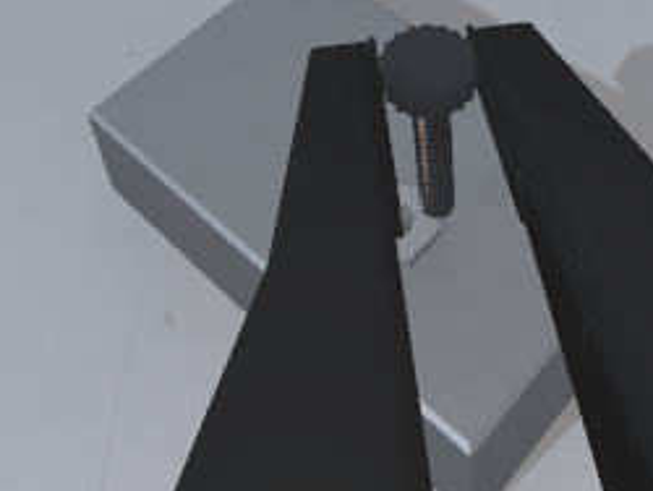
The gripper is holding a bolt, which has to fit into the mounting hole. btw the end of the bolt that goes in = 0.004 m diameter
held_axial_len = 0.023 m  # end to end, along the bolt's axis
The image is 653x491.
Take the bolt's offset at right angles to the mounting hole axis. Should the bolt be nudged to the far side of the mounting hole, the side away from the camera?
Yes

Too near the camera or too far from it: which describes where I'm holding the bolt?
Too near the camera.

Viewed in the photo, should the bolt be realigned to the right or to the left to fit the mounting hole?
Left

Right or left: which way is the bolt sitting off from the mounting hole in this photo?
right

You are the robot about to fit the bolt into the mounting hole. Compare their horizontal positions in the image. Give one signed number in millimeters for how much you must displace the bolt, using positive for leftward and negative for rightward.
+4.9 mm
